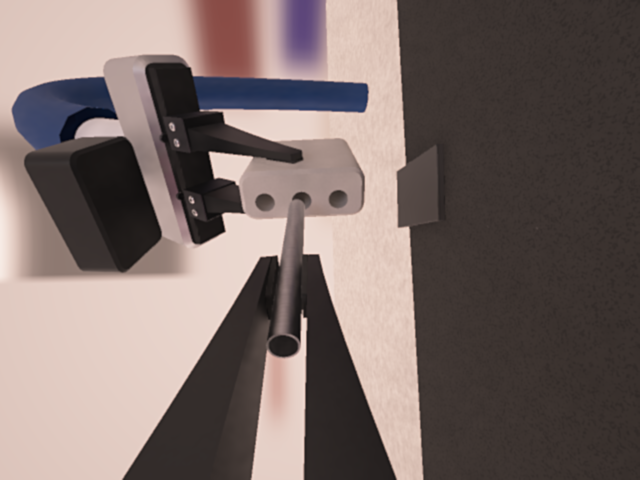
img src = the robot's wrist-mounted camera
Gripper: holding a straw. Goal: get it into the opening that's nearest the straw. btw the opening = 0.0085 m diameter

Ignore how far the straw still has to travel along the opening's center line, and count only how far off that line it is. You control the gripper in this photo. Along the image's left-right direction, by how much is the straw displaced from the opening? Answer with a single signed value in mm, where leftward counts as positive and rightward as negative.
+2 mm
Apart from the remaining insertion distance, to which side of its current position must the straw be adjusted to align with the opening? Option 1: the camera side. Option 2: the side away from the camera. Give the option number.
2
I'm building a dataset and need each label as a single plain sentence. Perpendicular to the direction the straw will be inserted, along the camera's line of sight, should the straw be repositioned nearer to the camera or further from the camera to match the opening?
It should be repositioned further from the camera.
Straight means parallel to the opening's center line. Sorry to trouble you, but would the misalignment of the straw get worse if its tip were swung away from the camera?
Yes
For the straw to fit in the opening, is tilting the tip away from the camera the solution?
No
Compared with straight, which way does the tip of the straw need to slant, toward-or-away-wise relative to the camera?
Toward the camera
